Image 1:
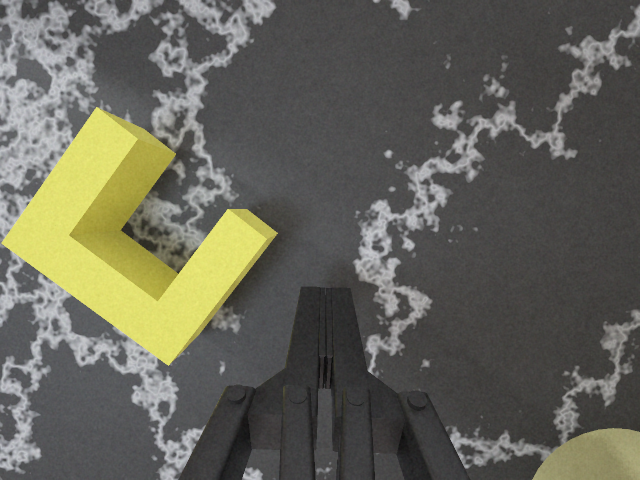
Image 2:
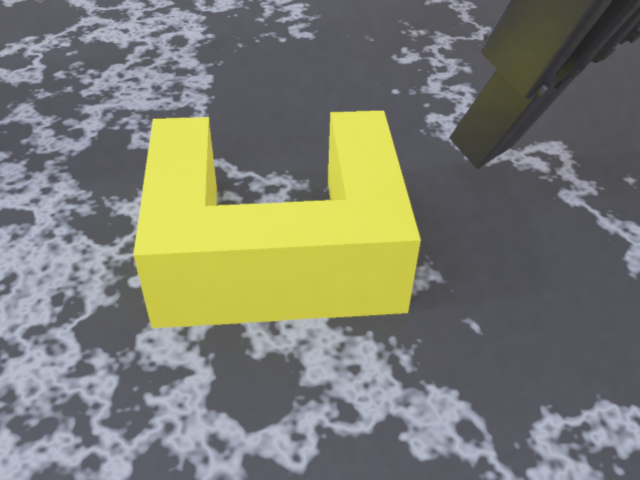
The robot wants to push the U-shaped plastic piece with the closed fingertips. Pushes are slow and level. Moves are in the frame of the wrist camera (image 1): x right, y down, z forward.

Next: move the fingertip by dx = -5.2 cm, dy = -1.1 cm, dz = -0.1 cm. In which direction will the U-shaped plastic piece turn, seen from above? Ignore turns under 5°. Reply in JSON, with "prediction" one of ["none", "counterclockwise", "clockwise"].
{"prediction": "none"}
